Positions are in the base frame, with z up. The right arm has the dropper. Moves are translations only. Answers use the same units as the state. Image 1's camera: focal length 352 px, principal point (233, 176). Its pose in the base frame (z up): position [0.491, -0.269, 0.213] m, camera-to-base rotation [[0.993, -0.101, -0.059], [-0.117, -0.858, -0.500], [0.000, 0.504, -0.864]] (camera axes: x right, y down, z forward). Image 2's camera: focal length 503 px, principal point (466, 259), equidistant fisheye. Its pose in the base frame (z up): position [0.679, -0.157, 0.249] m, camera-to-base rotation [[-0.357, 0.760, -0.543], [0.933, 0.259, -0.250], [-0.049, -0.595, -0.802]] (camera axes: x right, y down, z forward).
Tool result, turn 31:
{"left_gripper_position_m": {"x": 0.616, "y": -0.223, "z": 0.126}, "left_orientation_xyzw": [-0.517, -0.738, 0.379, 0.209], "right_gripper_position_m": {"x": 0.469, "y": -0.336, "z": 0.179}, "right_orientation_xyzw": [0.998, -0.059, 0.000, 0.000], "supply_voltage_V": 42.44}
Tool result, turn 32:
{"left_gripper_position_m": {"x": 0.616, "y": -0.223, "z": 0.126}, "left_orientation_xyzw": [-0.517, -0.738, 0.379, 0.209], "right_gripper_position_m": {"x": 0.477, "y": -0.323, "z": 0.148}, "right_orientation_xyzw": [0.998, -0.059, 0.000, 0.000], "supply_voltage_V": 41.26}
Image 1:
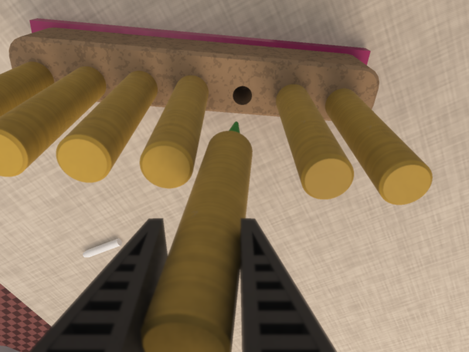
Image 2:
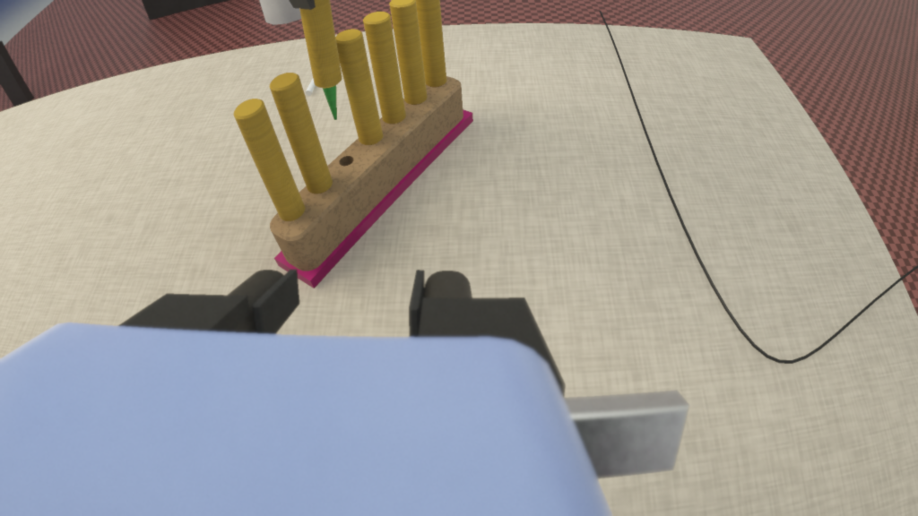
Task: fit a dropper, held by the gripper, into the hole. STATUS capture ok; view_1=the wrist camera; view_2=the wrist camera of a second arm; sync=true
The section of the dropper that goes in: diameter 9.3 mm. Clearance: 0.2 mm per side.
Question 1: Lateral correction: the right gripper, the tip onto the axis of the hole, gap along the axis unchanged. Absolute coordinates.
{"x": 0.481, "y": -0.321, "z": 0.148}
